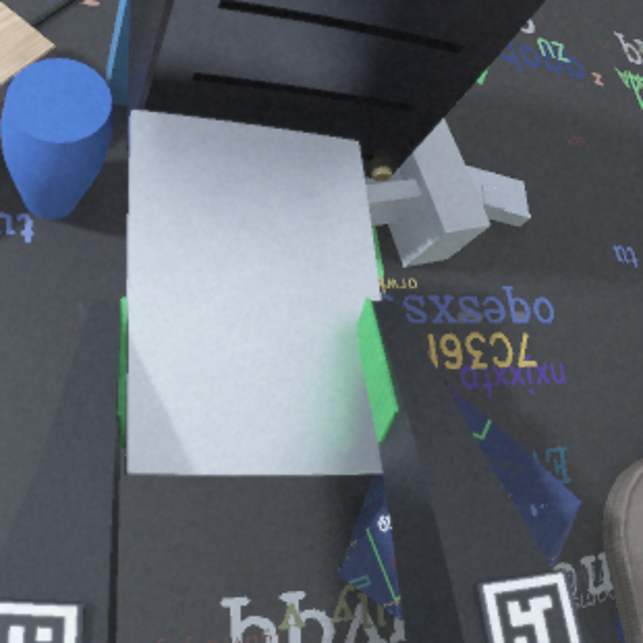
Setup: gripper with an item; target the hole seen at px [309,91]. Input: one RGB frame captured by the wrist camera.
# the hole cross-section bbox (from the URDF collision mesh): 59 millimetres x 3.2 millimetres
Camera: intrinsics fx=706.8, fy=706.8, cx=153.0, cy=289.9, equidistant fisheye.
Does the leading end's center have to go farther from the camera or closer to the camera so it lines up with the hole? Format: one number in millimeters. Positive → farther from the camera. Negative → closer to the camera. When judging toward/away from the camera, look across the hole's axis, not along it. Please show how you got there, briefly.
Leading end at (249, 127), hole at (309, 91)
Gap along the axis ≈ 7.6 mm
Pushed straight in, it lands at (247, 102)
Its miss has a component of 4.3 px farther from the camera
Scale that way ≈ 2.36 px/mm
Offset = 4.3 / 2.36 = 1.8 mm
Final answer: -1.8

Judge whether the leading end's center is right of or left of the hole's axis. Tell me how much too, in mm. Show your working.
Leading end at (249, 127), hole at (309, 91)
Gap along the axis ≈ 7.6 mm
Pushed straight in, it lands at (247, 102)
Its miss has a component of 63.1 px left
Scale that way ≈ 4.01 px/mm
Offset = 63.1 / 4.01 = 15.7 mm
Final answer: Left, 15.7 mm

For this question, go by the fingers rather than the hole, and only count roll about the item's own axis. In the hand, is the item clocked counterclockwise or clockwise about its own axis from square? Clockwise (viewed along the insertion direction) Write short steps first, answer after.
Across its leading end, its midline runs from (130, 112) to (356, 143)
Square in the fingers, that would run from (129, 126) to (364, 131)
So it's rolled about 12° clockwise
Final answer: Clockwise
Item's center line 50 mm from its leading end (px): (262, 322)
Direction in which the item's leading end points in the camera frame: [0.00, -0.93, 0.36]
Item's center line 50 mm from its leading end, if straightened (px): (262, 322)
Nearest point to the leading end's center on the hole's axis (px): (313, 117)
